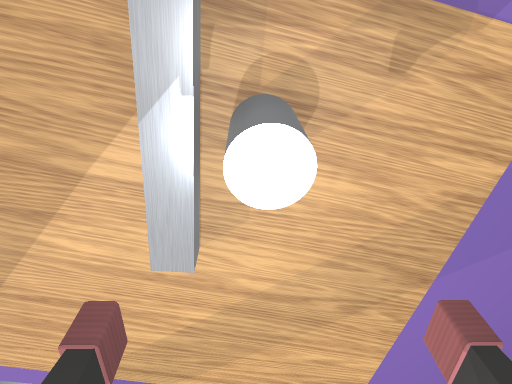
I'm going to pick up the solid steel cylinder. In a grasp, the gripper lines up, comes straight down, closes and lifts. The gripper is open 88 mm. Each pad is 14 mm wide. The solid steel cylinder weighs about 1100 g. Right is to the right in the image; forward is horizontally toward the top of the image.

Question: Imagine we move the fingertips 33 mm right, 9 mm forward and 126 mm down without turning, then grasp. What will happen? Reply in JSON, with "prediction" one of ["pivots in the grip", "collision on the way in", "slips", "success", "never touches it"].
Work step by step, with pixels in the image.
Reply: Open fingertips: (244, 143) and (384, 145)
Their height above the table: 35 mm
Way in: a finger hits the solid steel cylinder at (226, 179).
Answer: {"prediction": "collision on the way in"}
